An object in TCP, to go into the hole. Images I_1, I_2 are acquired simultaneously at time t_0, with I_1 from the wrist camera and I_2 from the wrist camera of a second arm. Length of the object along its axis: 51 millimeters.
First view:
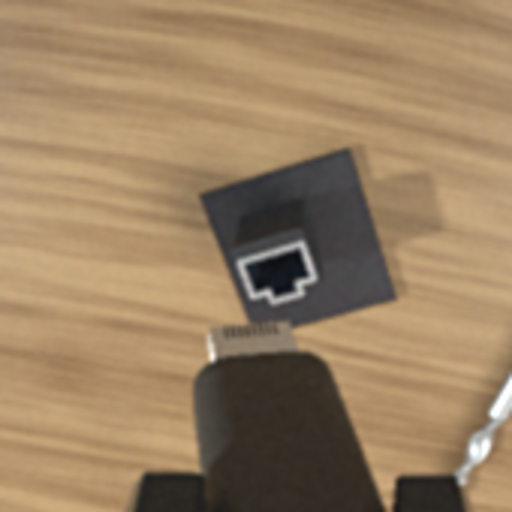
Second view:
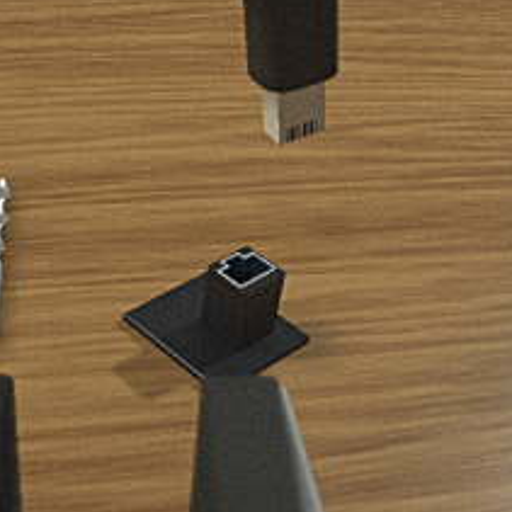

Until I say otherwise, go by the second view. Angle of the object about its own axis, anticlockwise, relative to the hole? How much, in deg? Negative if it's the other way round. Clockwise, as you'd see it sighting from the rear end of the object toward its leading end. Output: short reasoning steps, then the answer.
Across its leading end, its midline runs from (271, 139) to (317, 124)
Matched to the hole, that would run from (277, 142) to (311, 120)
So it's rolled about 18° clockwise
=> -18
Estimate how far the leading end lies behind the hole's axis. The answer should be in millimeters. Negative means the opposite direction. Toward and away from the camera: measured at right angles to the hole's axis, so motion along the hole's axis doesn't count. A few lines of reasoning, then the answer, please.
The second view: leading end at (294, 131), hole at (246, 269)
The first view: leading end at (249, 343), hole at (277, 270)
Let g be the gap along the axis, d the offset away from the second view's camera, and s the offset to the right in the second view
s ≈ 5.3 mm
In the second view it looks 31.7 mm out along the axis: 0.8 g + 0.6 d - 0.01 s = 31.7
In the first view it looks 11.0 mm out along the axis: 0.39 g + 0.81 d - 0.44 s = 11.0
Solving: g = 42.8 mm, d = -4.1 mm
=> -4.1
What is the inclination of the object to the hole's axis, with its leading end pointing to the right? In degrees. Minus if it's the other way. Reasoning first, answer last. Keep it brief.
Leading end at (294, 131)
30 mm back along its center line: (291, 9)
If it were straight, that would be at (316, 6)
The difference has a component of 24.2 px to the left
At about 4.91 px/mm, that's 24.2 / 4.91 = 4.9 mm
Its rear end leans asin(4.9 / 30) = 9° that way, so its leading end points to the right
=> 9
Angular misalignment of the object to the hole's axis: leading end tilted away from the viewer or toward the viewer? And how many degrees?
away, 5 degrees
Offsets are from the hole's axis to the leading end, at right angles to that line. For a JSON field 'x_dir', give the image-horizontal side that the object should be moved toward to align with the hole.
left
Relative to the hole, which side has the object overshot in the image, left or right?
Right
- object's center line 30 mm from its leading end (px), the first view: (279, 465)
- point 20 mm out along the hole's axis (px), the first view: (272, 315)
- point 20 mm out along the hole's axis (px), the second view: (258, 202)
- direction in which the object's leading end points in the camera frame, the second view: [0.15, 0.72, 0.68]
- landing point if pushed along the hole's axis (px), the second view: (266, 283)
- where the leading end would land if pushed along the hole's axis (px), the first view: (265, 241)
